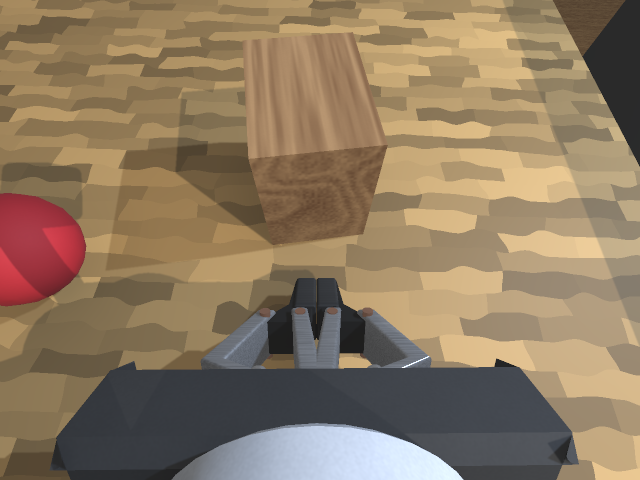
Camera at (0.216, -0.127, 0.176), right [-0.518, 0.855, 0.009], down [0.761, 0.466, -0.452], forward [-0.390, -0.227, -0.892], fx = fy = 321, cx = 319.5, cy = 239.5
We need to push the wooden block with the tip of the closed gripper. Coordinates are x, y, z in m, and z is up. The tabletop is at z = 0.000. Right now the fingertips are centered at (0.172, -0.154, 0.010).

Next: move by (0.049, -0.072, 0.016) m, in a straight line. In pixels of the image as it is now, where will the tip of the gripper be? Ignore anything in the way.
(135, 292)

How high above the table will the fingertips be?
0.025 m

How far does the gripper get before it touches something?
All the way
